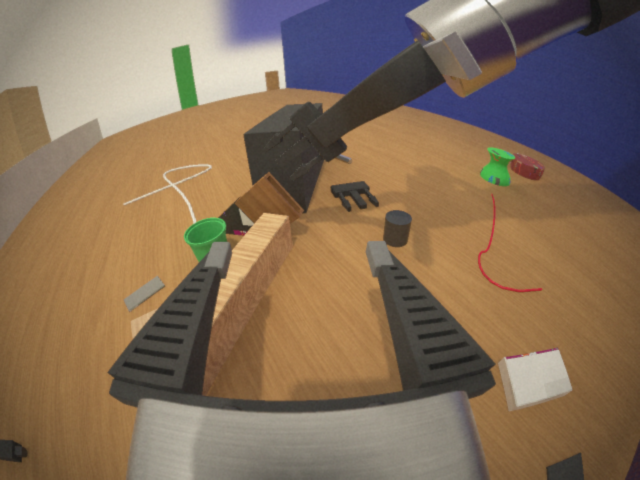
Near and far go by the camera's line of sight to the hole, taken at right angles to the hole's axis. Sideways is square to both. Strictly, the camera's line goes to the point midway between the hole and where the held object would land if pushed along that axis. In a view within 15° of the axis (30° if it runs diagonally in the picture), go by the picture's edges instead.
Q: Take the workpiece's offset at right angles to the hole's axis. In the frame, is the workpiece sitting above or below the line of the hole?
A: Above

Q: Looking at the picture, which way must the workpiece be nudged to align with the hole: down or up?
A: Down

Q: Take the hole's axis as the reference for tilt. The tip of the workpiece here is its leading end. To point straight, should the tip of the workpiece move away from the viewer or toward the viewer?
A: toward

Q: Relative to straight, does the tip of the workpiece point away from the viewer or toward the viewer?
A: away

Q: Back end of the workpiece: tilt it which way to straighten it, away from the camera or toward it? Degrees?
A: Away from the camera, 4°
